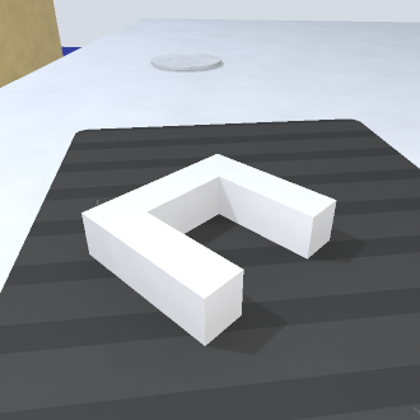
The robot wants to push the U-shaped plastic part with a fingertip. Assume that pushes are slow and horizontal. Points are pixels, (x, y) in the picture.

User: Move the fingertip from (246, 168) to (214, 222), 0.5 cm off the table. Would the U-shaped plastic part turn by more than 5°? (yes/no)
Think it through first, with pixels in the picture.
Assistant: In the picture, it goes mostly down.
The center of mass is at (202, 221). Projected to the push's height, it's at (202, 233).
The push's line passes through the center of mass.
Pushing down, through the center of mass, slides it with almost no turn.
Answer: no
